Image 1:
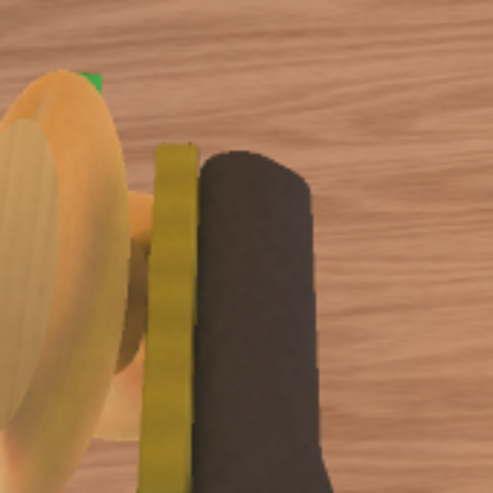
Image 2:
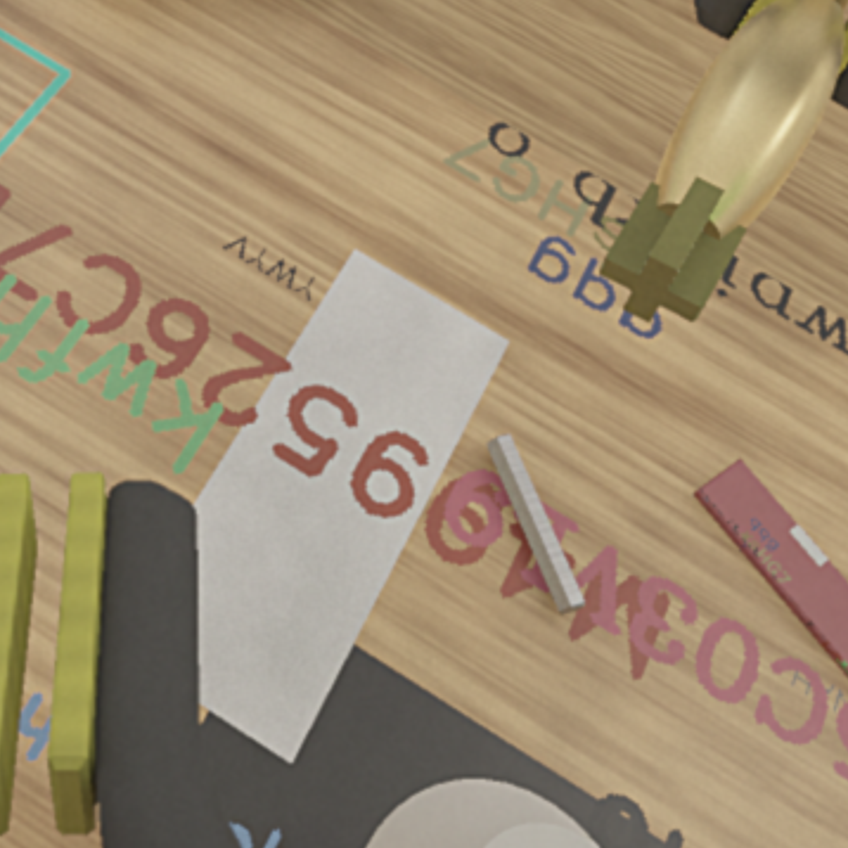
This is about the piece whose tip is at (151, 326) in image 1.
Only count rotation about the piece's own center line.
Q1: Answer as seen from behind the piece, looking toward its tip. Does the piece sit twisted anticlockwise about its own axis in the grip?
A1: no
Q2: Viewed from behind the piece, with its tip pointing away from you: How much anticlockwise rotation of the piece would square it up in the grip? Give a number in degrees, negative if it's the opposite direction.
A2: 6
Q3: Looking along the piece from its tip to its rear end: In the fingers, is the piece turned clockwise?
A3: no
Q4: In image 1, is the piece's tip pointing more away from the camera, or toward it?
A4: away
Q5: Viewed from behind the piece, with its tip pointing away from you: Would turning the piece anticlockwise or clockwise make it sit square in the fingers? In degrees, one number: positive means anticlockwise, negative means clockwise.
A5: 6
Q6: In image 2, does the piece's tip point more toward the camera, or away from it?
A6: toward
